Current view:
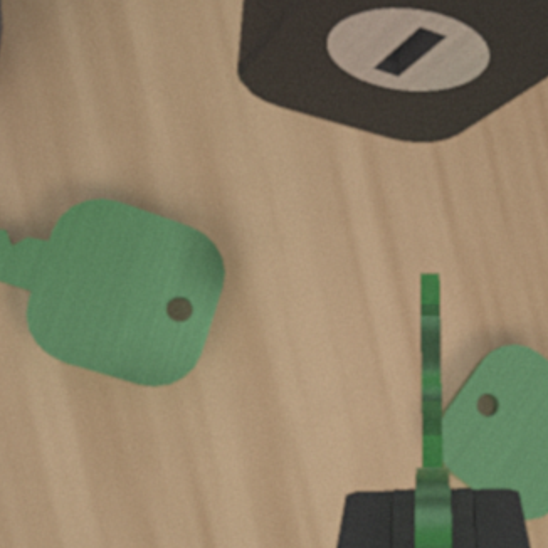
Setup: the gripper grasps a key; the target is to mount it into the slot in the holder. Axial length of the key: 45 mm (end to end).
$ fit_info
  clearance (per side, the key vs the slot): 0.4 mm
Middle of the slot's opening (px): (408, 52)
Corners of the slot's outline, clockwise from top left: (372, 68), (420, 25), (447, 35), (398, 76)
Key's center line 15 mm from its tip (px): (432, 430)
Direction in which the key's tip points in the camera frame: [-0.02, -0.99, 0.11]
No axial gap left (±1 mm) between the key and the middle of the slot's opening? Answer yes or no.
No
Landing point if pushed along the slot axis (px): (438, 108)
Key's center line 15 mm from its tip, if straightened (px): (422, 430)
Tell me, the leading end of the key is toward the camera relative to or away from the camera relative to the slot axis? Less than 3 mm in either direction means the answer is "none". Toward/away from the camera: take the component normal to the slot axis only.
Away
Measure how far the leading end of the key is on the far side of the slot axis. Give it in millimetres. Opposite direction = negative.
+10.7
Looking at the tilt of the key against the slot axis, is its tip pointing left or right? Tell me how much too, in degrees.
3.7° left
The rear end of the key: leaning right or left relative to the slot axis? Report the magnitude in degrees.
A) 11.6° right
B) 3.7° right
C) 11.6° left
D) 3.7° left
B
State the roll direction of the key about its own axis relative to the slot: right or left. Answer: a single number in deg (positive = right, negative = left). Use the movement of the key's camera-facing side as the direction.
-29.7
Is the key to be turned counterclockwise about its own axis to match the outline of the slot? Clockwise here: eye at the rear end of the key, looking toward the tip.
No
